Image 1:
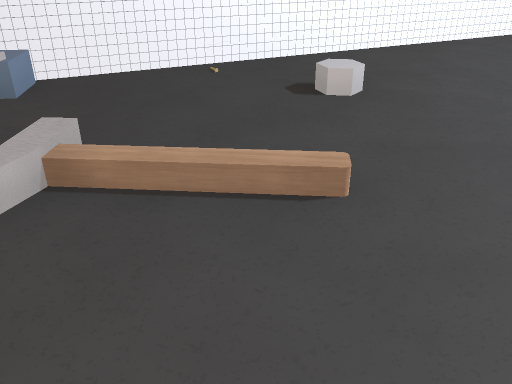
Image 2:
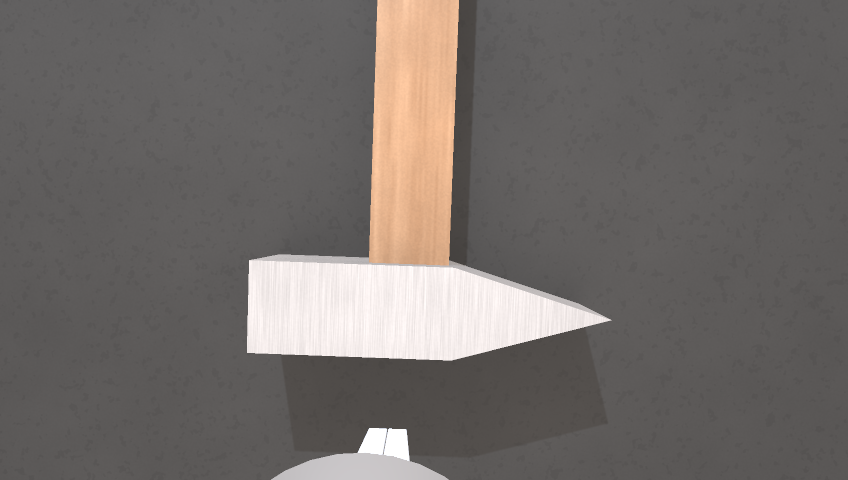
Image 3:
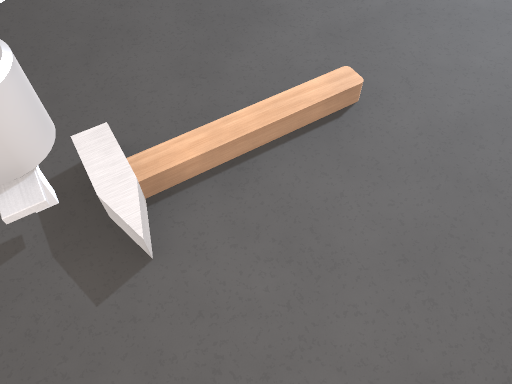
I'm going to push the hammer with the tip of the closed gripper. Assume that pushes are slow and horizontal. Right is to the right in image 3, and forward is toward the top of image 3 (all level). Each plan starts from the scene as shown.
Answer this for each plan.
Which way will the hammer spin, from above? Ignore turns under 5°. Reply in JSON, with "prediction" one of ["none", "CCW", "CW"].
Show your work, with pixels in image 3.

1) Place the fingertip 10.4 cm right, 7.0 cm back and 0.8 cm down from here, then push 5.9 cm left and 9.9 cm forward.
Center of mass: (131, 173)
Path: (184, 300) to (119, 174)
Looking along the push, its line passes 0.8 cm left of the center of mass.
Pushing on the left turns it clockwise.
Answer: {"prediction": "CW"}

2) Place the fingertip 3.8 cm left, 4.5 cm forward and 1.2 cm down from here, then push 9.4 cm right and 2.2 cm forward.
Center of mass: (131, 173)
Path: (20, 162) to (142, 140)
Looking along the push, its line passes 3.6 cm left of the center of mass.
Pushing on the left turns it clockwise.
Answer: {"prediction": "CW"}

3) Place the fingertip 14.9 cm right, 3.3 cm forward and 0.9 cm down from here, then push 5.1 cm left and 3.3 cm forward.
Center of mass: (131, 173)
Path: (256, 170) to (193, 139)
Looking along the push, its line passes 5.4 cm right of the center of mass.
Pushing on the right turns it counterclockwise.
Answer: {"prediction": "CCW"}
